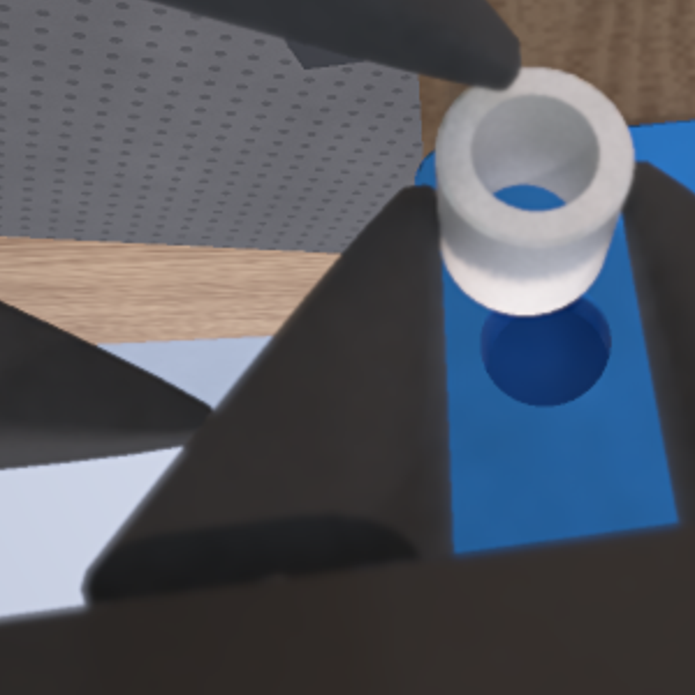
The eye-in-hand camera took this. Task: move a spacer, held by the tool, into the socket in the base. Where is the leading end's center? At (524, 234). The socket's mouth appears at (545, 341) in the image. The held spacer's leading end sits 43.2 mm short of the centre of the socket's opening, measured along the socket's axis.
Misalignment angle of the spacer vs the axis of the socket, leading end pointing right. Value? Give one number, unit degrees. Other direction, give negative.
-5.4

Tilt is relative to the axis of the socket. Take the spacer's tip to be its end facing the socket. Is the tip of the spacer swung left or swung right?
It's swung left.

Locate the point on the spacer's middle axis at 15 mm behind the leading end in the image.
(531, 182)

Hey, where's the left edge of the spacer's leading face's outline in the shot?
(440, 242)

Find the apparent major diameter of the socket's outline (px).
131

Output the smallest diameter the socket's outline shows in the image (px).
126

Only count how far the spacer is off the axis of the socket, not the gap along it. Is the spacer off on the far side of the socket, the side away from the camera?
Yes

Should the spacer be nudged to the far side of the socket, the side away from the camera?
No
